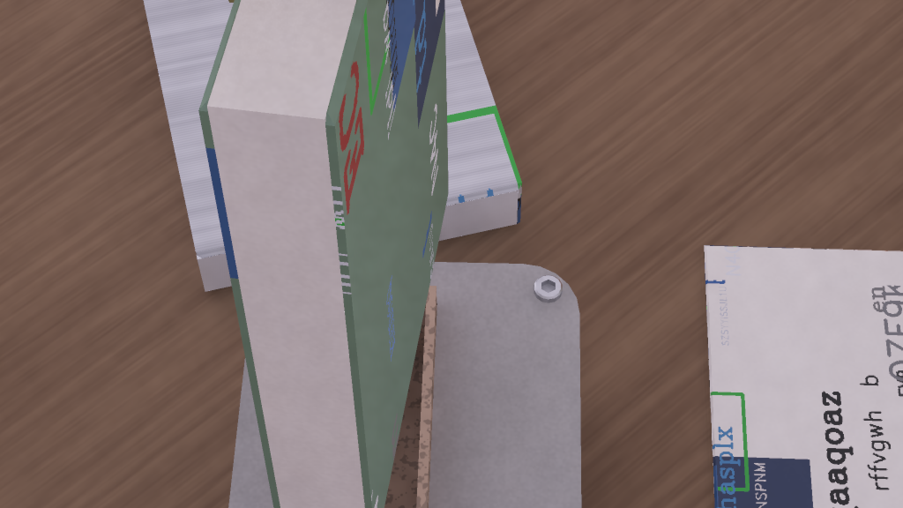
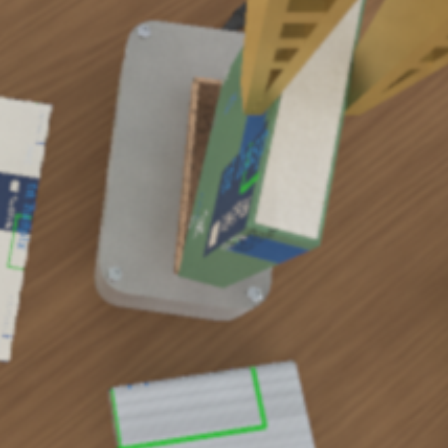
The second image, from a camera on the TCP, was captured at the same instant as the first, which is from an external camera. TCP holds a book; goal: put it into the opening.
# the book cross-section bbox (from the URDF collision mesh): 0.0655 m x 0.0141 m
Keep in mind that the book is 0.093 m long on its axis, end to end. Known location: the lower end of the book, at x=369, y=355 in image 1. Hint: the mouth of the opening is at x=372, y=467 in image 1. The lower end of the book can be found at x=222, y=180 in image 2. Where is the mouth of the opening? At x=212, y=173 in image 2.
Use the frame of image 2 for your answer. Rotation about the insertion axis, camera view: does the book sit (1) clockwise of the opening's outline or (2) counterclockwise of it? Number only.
1
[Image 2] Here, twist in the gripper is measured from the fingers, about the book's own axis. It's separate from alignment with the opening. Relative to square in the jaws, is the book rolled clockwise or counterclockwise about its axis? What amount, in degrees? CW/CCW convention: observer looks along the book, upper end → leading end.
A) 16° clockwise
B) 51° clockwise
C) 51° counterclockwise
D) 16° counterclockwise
A
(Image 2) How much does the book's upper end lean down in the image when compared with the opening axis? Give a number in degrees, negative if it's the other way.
4
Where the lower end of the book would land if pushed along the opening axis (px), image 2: x=209, y=197
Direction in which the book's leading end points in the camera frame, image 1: [0.01, 0.60, 0.80]
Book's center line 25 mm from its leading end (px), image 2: x=240, y=161
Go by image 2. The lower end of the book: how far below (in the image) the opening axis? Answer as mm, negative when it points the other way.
8.7
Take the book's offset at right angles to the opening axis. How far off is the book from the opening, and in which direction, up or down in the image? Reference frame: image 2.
8.7 mm down
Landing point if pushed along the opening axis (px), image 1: x=376, y=419
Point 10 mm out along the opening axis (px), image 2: x=218, y=164
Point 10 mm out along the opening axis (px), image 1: x=368, y=439
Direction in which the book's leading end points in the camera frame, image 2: [-0.02, 0.26, 0.96]
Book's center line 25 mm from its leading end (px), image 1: x=361, y=258
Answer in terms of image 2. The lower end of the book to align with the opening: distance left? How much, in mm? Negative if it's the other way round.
-1.4
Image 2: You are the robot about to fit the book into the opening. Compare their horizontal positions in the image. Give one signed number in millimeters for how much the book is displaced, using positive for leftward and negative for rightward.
+1.4 mm
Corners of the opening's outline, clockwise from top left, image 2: x=198, y=81, x=240, y=87, x=227, y=272, x=181, y=266
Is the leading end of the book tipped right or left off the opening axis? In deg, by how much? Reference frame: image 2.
0°
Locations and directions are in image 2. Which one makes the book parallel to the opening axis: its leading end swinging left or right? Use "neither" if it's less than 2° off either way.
neither
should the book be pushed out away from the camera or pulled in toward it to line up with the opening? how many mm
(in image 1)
pulled in toward the camera, 8.7 mm
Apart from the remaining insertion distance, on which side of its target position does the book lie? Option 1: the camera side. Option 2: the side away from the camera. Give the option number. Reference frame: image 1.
2
